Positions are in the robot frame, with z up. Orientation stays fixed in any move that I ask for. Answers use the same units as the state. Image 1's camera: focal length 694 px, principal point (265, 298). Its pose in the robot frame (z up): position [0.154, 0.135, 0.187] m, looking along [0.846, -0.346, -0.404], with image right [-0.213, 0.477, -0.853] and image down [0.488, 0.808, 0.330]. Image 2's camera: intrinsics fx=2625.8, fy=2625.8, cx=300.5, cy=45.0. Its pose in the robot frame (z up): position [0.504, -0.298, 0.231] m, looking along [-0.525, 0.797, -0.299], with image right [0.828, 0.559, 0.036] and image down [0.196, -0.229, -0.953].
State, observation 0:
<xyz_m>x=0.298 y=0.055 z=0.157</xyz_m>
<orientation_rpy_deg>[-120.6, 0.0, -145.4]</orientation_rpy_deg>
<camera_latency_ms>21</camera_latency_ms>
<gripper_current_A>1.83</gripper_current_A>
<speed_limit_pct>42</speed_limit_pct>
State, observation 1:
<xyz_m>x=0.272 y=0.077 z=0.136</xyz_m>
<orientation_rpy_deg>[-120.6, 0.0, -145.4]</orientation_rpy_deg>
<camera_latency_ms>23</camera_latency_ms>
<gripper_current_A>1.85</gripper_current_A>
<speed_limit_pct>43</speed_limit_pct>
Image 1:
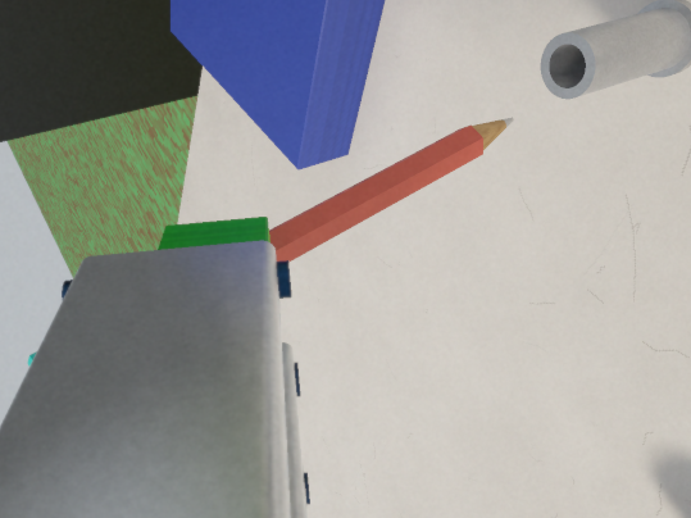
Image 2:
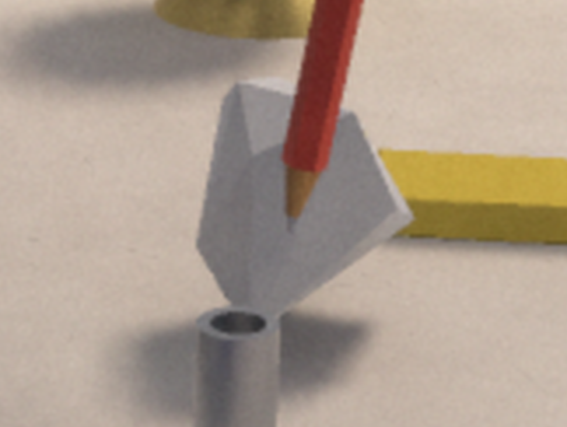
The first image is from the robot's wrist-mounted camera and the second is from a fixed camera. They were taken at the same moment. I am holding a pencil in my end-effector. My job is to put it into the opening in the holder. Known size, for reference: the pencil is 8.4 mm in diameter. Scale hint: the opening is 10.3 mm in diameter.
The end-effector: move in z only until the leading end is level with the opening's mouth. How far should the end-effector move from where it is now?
x=0.000 y=0.000 z=-0.018
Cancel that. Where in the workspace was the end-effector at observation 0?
x=0.298 y=0.055 z=0.157
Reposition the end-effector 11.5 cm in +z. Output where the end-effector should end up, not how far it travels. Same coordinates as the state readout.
x=0.272 y=0.077 z=0.251
